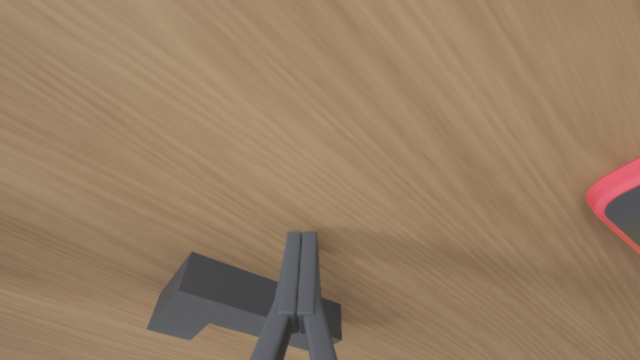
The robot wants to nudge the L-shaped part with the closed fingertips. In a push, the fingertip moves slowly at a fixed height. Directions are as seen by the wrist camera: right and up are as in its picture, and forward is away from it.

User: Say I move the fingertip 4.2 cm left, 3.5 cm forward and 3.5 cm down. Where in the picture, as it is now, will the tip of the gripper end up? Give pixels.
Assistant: (220, 303)

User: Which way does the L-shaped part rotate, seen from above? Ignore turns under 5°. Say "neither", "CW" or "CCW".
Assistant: CCW

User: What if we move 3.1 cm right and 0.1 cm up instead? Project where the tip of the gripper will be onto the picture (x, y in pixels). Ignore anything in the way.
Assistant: (384, 240)
